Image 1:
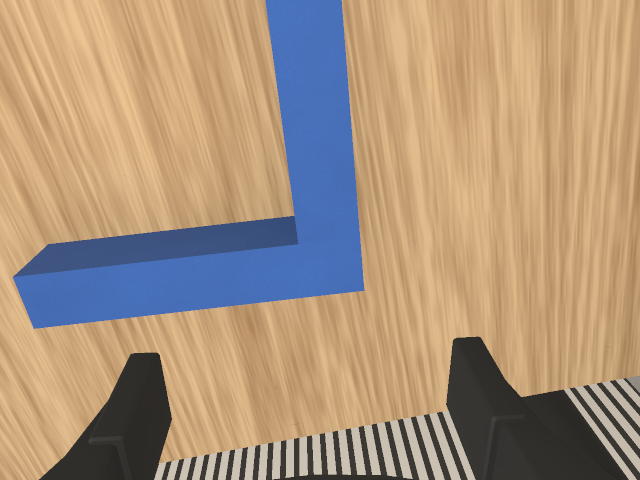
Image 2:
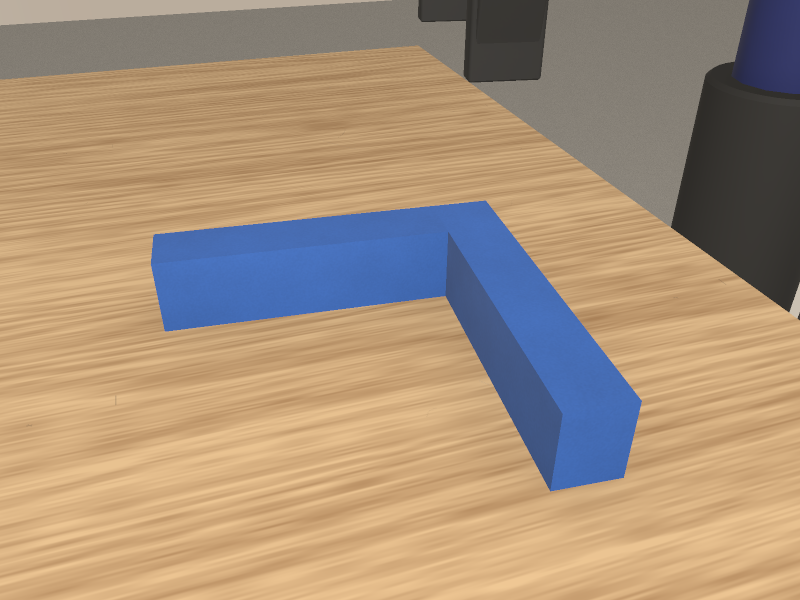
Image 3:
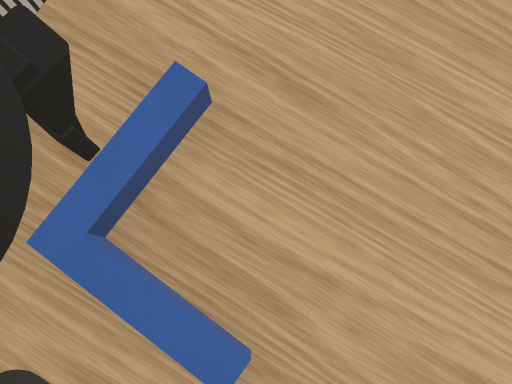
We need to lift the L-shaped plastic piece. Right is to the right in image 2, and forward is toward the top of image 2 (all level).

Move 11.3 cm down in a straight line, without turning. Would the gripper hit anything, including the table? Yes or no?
Yes
